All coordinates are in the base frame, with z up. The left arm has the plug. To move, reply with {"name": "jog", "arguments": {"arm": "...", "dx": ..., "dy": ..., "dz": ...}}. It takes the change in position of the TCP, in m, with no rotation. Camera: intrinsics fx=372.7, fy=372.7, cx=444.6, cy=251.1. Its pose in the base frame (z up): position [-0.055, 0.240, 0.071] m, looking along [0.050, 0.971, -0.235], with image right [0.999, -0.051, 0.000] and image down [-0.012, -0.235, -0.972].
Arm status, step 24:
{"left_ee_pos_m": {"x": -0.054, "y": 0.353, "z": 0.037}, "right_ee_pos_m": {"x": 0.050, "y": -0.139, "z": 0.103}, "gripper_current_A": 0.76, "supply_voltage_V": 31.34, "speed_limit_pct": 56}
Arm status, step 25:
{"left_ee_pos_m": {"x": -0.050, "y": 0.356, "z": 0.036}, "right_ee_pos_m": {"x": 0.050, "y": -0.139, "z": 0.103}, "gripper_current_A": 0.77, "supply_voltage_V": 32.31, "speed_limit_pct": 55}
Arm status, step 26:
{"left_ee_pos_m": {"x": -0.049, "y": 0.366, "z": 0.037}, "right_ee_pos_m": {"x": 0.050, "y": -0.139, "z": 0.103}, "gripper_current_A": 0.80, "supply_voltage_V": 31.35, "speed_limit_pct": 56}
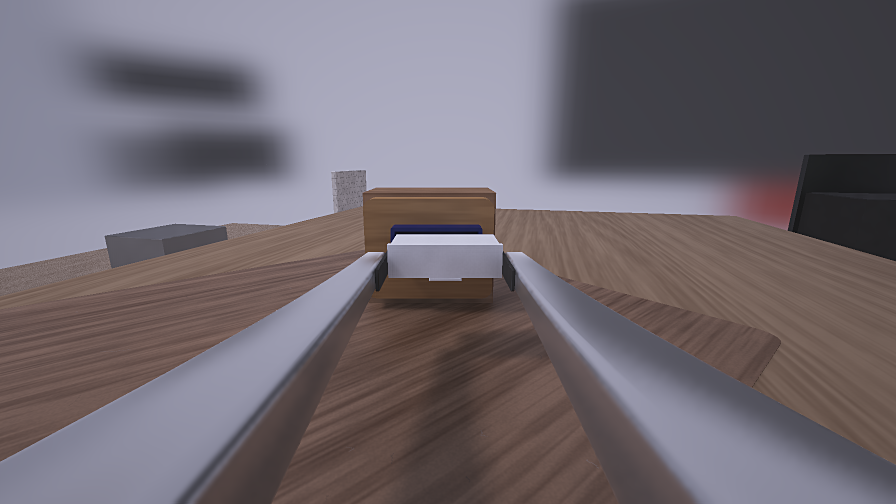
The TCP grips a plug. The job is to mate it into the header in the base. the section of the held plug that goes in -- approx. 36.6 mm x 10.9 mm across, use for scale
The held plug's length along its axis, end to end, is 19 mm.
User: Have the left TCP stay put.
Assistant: {"name": "jog", "arguments": {"arm": "left", "dx": 0.000, "dy": 0.000, "dz": 0.000}}
